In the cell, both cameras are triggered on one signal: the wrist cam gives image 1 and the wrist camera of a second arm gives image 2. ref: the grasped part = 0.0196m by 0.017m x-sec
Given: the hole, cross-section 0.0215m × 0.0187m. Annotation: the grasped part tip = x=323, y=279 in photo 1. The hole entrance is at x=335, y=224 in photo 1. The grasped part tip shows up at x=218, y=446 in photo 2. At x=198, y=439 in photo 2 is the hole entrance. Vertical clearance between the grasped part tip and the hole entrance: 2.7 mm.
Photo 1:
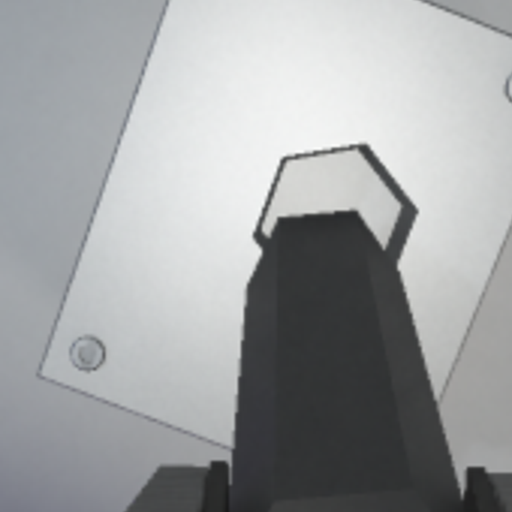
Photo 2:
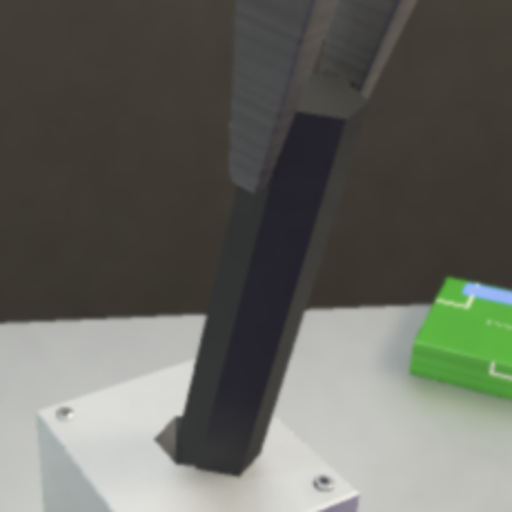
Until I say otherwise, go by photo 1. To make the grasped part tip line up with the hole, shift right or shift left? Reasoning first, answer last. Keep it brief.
Tip at x=323, y=279, hole at x=335, y=224
Gap along the axis ≈ 2.7 mm
Pushed straight in, it lands at x=322, y=278
Its miss has a component of 11.8 px left
Scale that way ≈ 7.81 px/mm
Offset = 11.8 / 7.81 = 1.5 mm
Final answer: Right

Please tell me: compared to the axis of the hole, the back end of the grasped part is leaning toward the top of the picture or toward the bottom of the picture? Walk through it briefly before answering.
Tip at x=323, y=279
50 mm back along its center line: x=335, y=412
If it were straight, that would be at x=327, y=311
The difference has a component of 101.8 px toward the bottom of the picture
At about 10.42 px/mm, that's 101.8 / 10.42 = 9.8 mm
Its back end leans asin(9.8 / 50) = 11° that way, so its tip points toward the top of the picture
Final answer: Down

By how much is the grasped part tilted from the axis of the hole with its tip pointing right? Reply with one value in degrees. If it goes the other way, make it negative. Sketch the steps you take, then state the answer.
Tip at x=323, y=279
50 mm back along its center line: x=335, y=412
If it were straight, that would be at x=327, y=311
The difference has a component of 8.9 px right
At about 10.42 px/mm, that's 8.9 / 10.42 = 0.9 mm
Its back end leans asin(0.9 / 50) = 1° that way, so its tip points left
Final answer: -1

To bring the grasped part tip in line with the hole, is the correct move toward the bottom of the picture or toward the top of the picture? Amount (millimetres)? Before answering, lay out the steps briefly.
Tip at x=323, y=279, hole at x=335, y=224
Gap along the axis ≈ 2.7 mm
Pushed straight in, it lands at x=322, y=278
Its miss has a component of 54.5 px toward the bottom of the picture
Scale that way ≈ 7.94 px/mm
Offset = 54.5 / 7.94 = 6.9 mm
Final answer: 6.9 mm up

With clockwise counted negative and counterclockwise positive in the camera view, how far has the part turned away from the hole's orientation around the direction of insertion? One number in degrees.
-4°

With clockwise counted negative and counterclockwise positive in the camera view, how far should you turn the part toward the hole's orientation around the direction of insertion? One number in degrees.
+4°

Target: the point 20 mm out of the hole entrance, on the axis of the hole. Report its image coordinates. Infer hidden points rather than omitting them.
x=337, y=228

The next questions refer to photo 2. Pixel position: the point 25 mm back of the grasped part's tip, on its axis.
x=240, y=365

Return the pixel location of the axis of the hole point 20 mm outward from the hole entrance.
x=200, y=370

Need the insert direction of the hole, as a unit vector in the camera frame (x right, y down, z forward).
[0.05, 0.87, 0.49]

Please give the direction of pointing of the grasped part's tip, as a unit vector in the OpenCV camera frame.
[-0.10, 0.80, 0.59]

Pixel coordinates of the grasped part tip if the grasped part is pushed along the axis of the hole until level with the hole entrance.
x=218, y=455
